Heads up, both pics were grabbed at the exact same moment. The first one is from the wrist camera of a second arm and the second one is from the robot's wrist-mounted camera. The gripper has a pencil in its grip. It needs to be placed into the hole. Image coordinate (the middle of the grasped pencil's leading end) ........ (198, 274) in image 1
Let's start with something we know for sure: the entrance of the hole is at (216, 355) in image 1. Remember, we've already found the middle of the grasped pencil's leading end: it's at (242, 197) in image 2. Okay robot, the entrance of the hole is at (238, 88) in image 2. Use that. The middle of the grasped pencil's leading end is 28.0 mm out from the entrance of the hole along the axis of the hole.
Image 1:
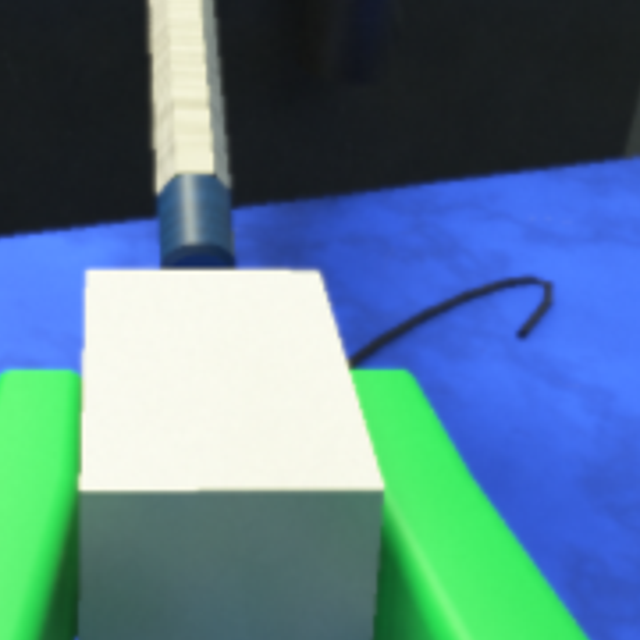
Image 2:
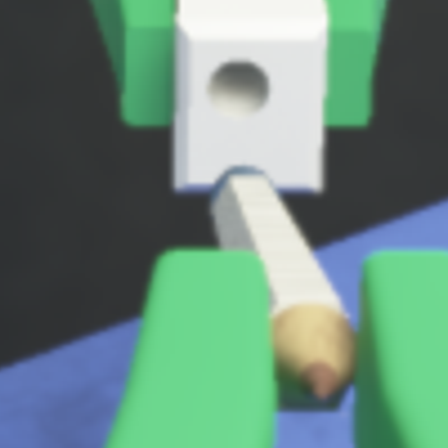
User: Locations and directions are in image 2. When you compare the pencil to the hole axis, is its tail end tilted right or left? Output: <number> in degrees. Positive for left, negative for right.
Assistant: -2
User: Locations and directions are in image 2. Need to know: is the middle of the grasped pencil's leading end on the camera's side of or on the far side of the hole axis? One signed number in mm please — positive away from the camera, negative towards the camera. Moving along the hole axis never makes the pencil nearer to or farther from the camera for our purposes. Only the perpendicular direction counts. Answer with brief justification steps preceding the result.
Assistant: Image 2: leading end at (242, 197), hole at (238, 88)
Image 1: leading end at (198, 274), hole at (216, 355)
Let g be the gap along the axis, d the offset away from image 2's camera, and s the offset to the right in image 2
s ≈ -0.3 mm
In image 2 it looks 16.1 mm out along the axis: 0.42 g + 0.91 d = 16.1
In image 1 it looks 10.2 mm out along the axis: 0.51 g - 0.84 d + 0.21 s = 10.2
Solving: g = 28.0 mm, d = 4.8 mm
=> +4.8
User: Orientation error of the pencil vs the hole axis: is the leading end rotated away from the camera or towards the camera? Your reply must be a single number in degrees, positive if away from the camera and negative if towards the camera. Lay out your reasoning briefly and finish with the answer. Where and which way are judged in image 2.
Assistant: If it were straight, the pencil would be seen about 28° from end-on
It's seen about 6° from end-on
Its tail end leans 28 - 6 = 22° towards the camera, so its leading end points away from the camera
=> +22
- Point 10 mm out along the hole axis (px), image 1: (210, 310)
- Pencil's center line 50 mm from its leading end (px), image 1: (182, 23)
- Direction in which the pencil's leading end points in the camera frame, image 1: [0.05, 0.63, -0.78]
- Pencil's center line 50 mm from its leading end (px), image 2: (259, 238)
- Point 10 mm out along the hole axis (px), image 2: (240, 116)
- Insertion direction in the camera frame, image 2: [-0.07, -0.26, 0.96]
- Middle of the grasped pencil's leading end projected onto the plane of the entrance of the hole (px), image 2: (238, 114)
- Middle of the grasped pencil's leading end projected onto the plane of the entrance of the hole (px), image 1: (214, 393)
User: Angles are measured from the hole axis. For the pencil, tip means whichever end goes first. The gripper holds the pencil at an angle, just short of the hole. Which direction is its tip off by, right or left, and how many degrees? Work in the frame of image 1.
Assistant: Left, 3 degrees
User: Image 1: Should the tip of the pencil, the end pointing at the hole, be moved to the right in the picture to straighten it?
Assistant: Yes
